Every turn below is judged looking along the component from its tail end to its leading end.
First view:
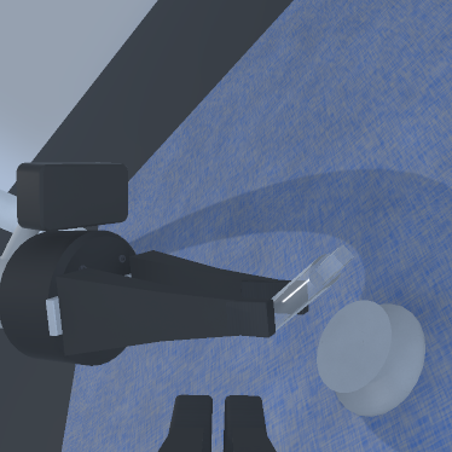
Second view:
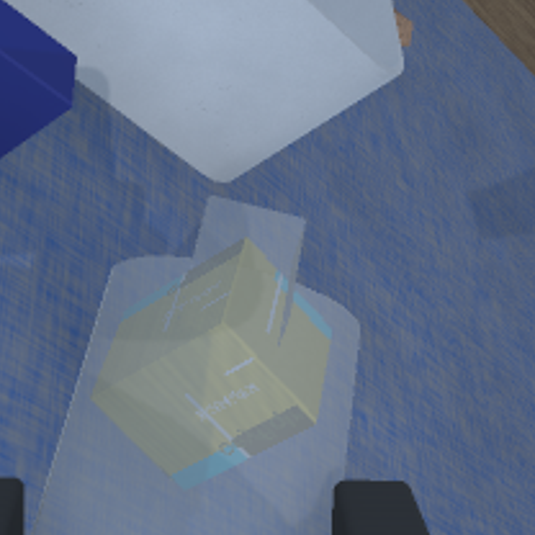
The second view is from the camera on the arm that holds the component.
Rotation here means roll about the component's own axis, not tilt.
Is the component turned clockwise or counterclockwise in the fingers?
Clockwise
